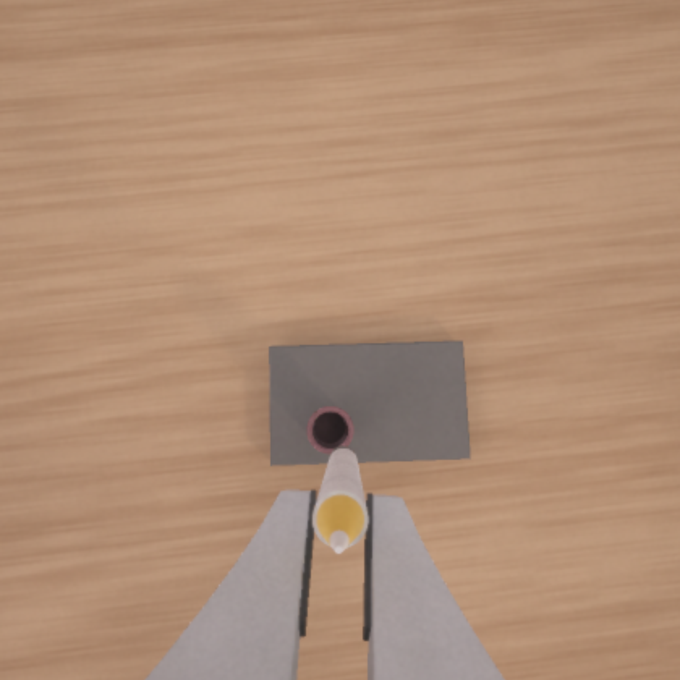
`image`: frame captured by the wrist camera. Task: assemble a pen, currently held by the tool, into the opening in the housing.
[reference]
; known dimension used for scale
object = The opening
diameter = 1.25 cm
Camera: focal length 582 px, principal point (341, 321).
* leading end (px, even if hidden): (343, 459)
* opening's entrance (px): (330, 429)
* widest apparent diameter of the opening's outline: 37 px
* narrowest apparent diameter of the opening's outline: 36 px
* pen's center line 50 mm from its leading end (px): (342, 480)
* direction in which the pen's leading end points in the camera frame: [0.01, 0.14, 0.99]
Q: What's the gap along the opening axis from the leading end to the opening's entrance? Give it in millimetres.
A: Can't tell exactly when looking along the axis: probably 9 to 30 mm. A look from the side would help.
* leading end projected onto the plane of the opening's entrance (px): (341, 453)
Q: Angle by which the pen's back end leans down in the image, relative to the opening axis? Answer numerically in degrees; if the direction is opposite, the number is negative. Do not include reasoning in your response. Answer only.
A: 1
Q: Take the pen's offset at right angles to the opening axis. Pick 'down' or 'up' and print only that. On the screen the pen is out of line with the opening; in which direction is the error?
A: down
